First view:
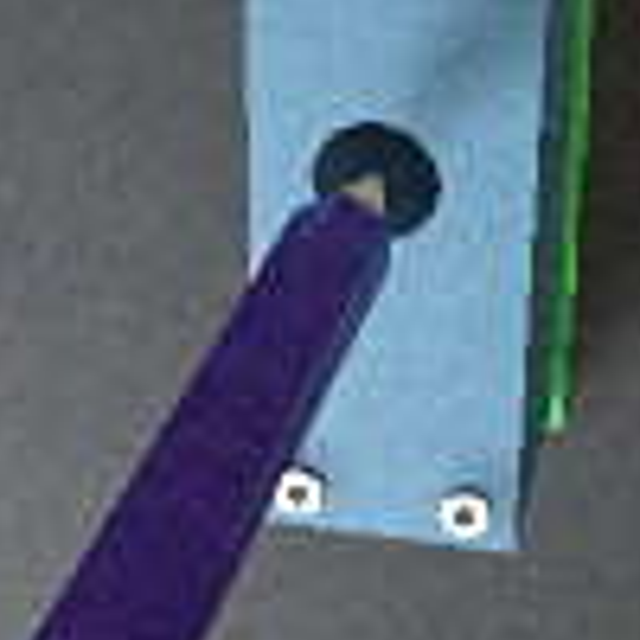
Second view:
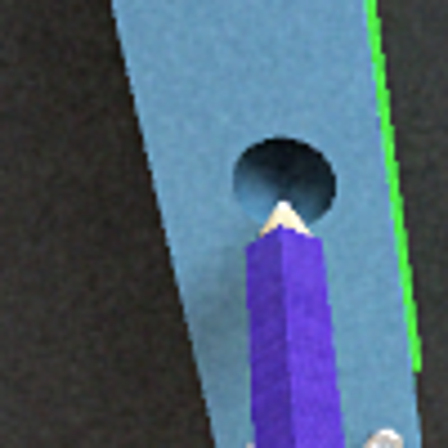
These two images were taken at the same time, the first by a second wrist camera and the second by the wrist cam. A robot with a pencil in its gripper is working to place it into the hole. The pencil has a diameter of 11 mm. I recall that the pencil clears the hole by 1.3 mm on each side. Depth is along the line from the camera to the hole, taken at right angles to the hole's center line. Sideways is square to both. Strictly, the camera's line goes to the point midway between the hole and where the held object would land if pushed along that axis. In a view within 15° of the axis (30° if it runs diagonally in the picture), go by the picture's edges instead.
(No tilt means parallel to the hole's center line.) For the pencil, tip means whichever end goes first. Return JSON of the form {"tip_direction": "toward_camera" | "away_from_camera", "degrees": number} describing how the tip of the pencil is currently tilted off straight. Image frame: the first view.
{"tip_direction": "away_from_camera", "degrees": 2}
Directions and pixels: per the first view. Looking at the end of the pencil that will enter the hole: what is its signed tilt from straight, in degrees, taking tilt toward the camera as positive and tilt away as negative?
-2°
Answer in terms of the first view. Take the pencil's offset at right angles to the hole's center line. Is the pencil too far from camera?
No
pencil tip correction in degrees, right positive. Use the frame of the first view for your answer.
-2
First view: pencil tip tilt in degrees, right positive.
2
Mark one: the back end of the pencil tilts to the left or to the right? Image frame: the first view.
left
